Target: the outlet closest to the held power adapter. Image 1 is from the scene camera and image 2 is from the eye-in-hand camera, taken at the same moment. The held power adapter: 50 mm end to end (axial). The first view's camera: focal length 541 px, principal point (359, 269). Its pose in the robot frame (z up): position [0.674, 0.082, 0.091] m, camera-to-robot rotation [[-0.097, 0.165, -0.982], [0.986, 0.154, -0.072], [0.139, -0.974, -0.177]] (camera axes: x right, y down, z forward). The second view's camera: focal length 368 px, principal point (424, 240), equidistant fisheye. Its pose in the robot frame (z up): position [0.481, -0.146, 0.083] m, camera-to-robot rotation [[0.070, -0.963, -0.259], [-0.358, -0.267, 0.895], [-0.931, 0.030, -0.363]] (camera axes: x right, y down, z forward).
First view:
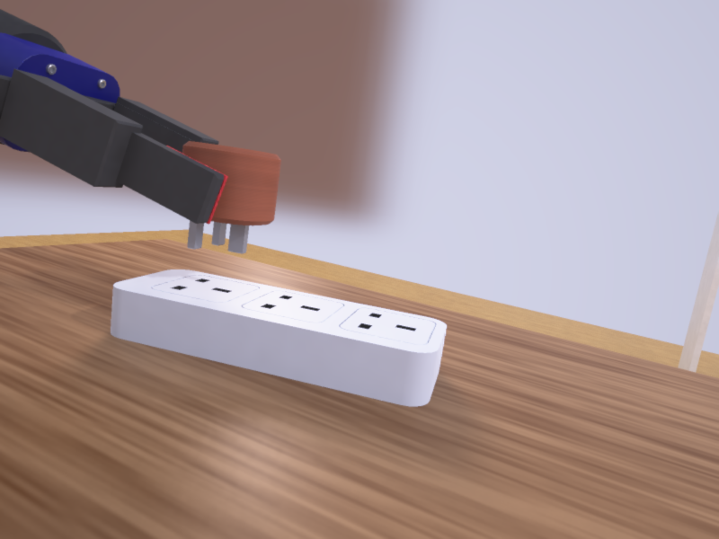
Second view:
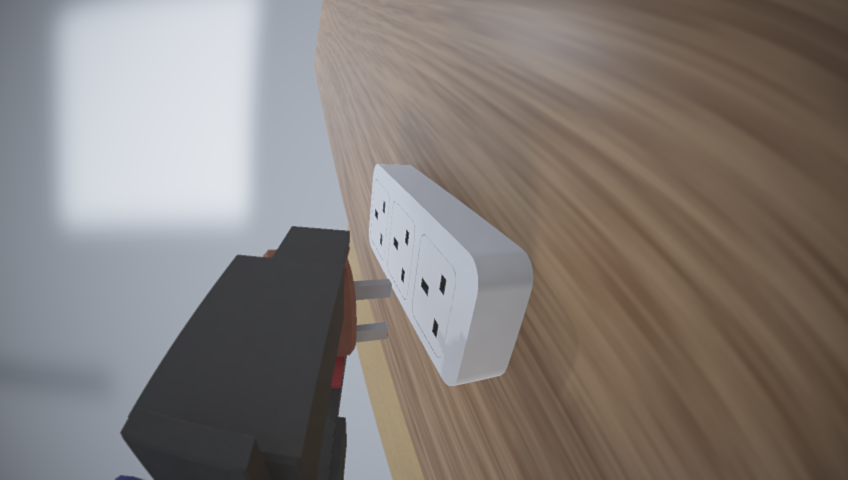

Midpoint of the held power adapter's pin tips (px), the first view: (223, 249)
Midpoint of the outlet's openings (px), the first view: (208, 287)
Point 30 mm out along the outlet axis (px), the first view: (213, 228)
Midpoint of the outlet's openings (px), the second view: (430, 295)
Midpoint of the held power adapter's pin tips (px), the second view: (383, 297)
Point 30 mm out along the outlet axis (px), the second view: (363, 301)
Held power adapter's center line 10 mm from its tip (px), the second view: (360, 299)
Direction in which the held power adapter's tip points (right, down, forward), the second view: [0.93, -0.04, 0.36]
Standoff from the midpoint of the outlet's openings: 20.0 mm
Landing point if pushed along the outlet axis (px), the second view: (425, 293)
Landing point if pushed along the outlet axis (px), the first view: (219, 288)
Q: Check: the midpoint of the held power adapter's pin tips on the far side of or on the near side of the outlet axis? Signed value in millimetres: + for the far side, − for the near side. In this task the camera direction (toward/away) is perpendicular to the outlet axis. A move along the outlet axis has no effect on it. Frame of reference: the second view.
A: 5.6
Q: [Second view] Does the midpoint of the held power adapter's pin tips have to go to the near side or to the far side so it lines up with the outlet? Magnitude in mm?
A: Near side, 5.6 mm
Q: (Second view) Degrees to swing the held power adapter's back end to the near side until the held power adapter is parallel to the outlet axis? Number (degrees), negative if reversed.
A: 0
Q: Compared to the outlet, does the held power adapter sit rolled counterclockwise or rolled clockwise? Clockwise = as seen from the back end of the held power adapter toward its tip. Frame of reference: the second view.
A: Clockwise
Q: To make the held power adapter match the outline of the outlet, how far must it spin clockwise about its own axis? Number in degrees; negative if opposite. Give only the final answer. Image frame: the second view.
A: -2
